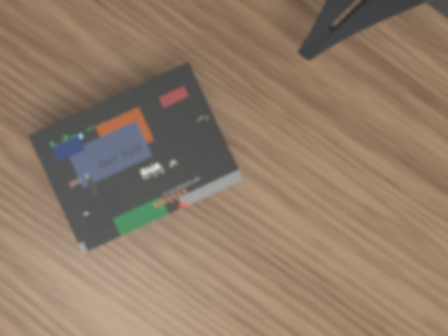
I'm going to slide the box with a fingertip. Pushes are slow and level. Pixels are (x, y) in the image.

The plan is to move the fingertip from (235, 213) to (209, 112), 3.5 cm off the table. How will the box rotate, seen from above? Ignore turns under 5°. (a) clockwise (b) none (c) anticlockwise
c
